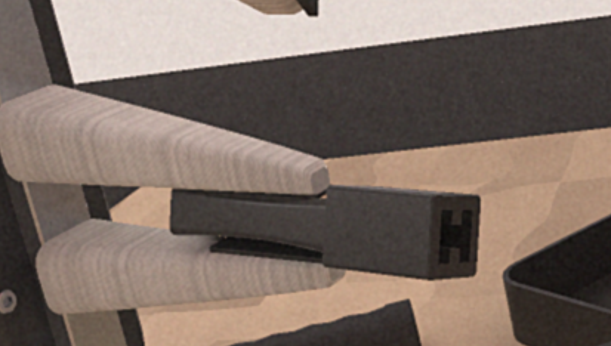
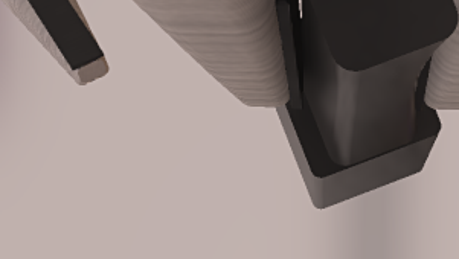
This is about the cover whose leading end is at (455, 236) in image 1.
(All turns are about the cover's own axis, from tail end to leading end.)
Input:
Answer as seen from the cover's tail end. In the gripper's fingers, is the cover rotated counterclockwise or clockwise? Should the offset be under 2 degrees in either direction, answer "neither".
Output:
Counterclockwise

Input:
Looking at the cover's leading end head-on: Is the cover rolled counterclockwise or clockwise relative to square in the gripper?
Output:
Clockwise

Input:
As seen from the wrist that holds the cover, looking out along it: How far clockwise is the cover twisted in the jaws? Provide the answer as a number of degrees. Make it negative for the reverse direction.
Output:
-22
